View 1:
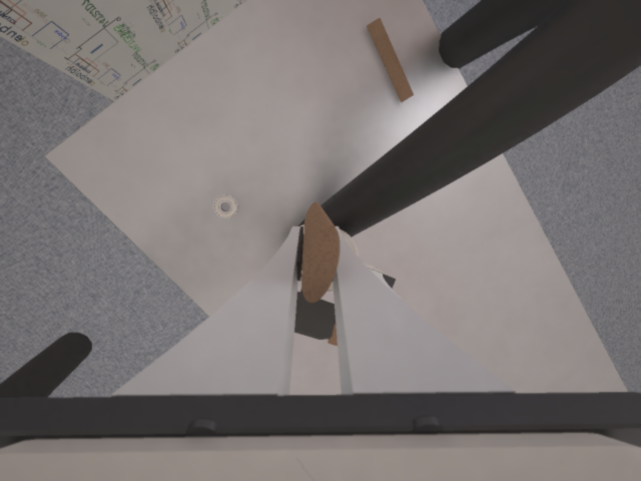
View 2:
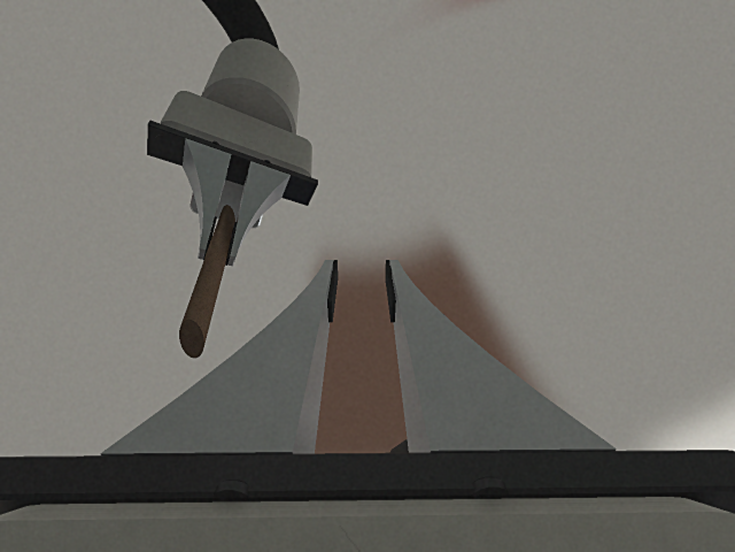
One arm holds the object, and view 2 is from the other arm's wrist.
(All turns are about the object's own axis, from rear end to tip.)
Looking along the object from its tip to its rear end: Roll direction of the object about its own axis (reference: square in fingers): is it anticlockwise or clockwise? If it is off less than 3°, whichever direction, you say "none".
anticlockwise
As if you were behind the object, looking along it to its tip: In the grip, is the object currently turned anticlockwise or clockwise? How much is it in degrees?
clockwise, 14°
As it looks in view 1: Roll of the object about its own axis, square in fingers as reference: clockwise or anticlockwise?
clockwise
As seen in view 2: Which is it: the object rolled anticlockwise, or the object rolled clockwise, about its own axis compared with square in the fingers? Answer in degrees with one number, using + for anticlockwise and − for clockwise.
14
